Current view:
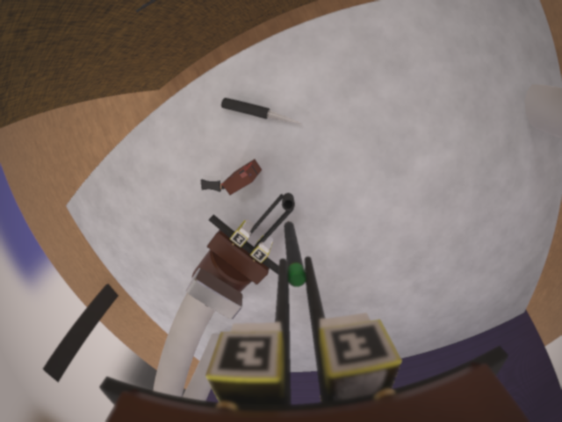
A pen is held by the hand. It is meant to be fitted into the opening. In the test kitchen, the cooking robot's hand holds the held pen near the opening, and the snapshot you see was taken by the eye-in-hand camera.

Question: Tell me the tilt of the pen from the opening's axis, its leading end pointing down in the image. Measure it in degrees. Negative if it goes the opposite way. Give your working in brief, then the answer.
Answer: Leading end at (288, 221)
50 mm back along its center line: (290, 238)
If it were straight, that would be at (288, 238)
The difference has a component of 0.3 px up in the image
At about 1.24 px/mm, that's 0.3 / 1.24 = 0.2 mm
Its tail end leans asin(0.2 / 50) = 0° that way
=> 0
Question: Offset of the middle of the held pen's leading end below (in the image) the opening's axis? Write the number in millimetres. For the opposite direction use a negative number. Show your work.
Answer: Leading end at (288, 221), opening at (288, 204)
Gap along the axis ≈ 28.4 mm
Pushed straight in, it lands at (288, 214)
Its miss has a component of 9.8 px down in the image
Scale that way ≈ 0.91 px/mm
Offset = 9.8 / 0.91 = 10.8 mm
=> 10.8
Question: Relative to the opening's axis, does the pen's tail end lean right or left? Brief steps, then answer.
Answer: Leading end at (288, 221)
50 mm back along its center line: (290, 238)
If it were straight, that would be at (288, 238)
The difference has a component of 2.3 px right
At about 1.32 px/mm, that's 2.3 / 1.32 = 1.7 mm
Its tail end leans asin(1.7 / 50) = 2° that way, so its leading end points left
=> Right
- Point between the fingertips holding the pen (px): (296, 274)
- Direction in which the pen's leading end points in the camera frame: [-0.03, -0.24, 0.97]
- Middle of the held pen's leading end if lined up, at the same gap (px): (288, 210)
